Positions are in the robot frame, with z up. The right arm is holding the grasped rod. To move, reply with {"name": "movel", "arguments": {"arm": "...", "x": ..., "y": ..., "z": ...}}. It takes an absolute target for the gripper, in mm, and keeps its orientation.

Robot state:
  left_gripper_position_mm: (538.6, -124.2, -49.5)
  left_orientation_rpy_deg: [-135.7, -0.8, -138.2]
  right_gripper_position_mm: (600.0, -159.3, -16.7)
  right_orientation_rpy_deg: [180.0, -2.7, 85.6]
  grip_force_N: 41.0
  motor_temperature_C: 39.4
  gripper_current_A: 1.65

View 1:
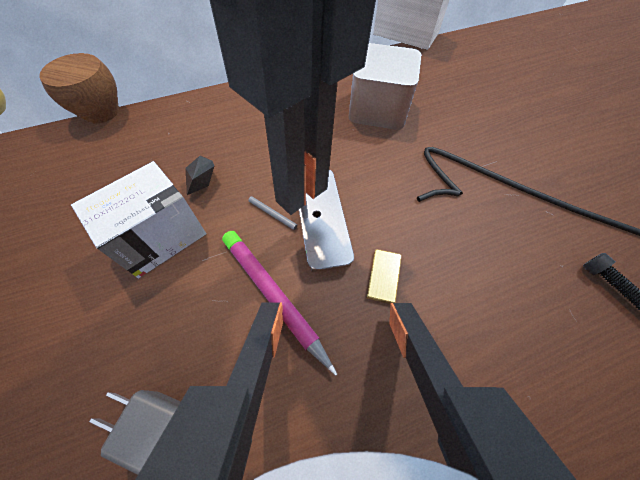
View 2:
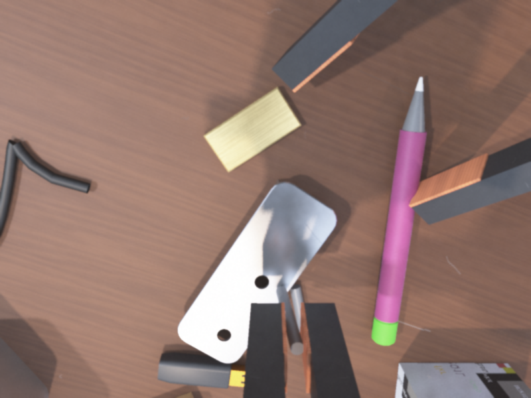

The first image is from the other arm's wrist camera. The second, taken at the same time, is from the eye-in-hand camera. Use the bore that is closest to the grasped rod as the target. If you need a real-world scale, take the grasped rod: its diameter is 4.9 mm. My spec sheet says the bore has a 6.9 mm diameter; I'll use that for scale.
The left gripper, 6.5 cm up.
{"name": "movel", "arguments": {"arm": "left", "x": 538.6, "y": -124.2, "z": 15.5}}
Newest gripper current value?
1.65 A
